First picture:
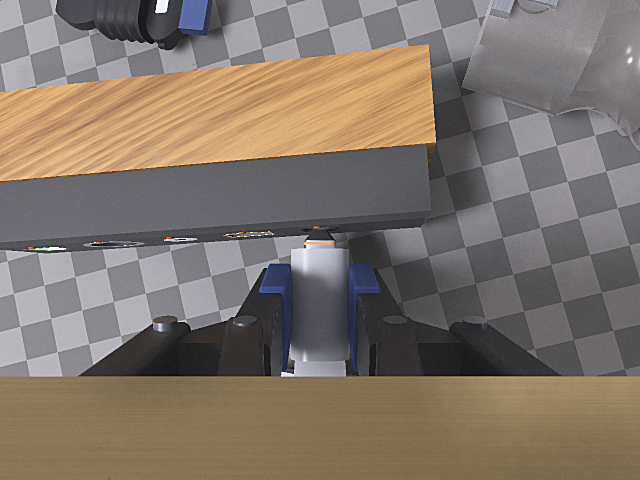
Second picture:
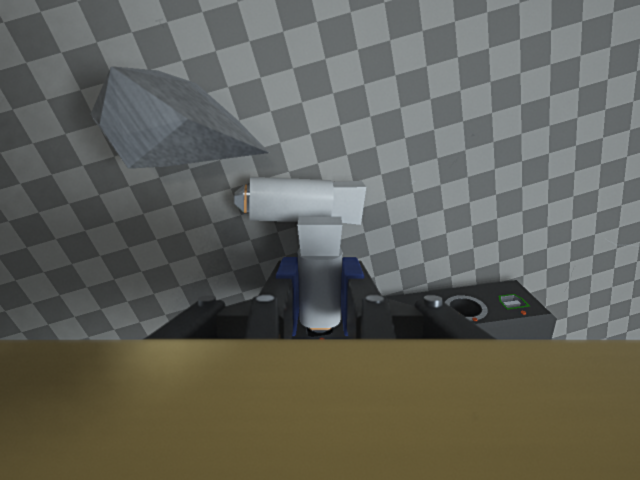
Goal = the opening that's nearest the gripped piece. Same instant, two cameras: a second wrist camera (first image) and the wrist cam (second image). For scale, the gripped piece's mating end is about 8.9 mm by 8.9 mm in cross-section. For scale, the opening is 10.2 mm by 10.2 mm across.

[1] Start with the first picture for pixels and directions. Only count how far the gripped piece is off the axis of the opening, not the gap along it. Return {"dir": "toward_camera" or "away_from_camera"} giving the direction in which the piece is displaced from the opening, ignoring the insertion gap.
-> {"dir": "toward_camera"}

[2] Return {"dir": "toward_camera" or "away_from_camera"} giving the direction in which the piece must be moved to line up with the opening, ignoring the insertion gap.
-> {"dir": "away_from_camera"}

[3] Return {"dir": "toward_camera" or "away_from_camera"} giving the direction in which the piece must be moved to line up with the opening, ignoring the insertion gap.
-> {"dir": "away_from_camera"}

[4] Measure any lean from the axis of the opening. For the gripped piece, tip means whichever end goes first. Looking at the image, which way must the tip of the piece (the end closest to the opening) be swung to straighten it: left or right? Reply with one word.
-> left

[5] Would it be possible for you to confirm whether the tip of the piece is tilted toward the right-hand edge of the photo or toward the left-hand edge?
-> It is tilted toward the right-hand edge.
